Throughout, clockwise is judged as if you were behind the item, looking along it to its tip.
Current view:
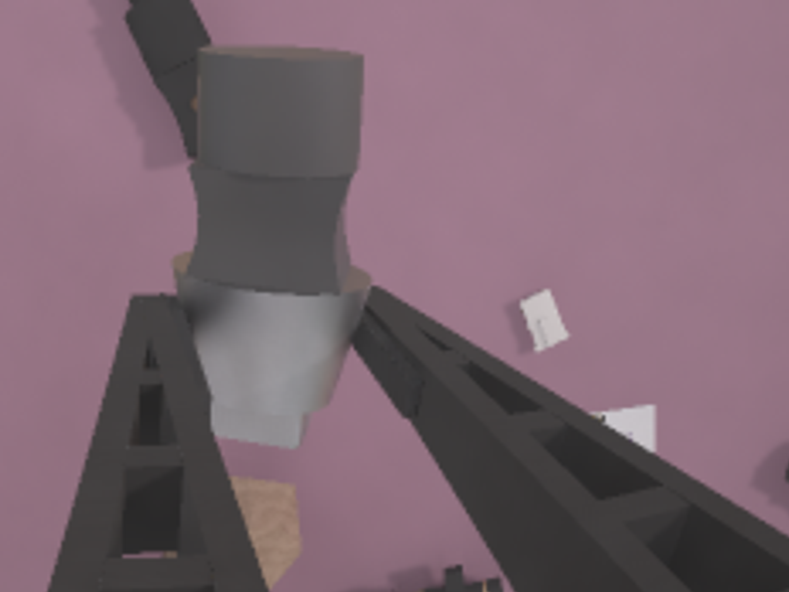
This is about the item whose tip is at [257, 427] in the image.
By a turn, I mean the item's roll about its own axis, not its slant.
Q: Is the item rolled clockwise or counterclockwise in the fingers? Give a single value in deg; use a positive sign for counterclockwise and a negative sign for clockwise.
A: -25
